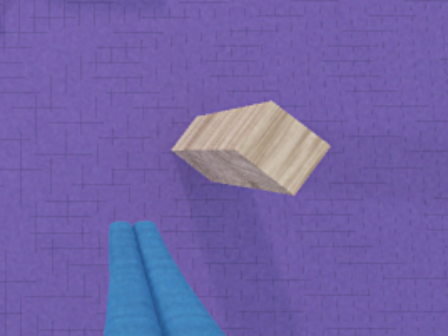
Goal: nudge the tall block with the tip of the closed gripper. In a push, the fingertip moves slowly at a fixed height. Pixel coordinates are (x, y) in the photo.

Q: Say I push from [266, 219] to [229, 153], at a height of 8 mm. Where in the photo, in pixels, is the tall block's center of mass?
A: [236, 148]

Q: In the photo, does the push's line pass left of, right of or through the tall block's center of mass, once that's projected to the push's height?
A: Right of it

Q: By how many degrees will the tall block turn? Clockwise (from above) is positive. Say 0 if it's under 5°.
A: -18
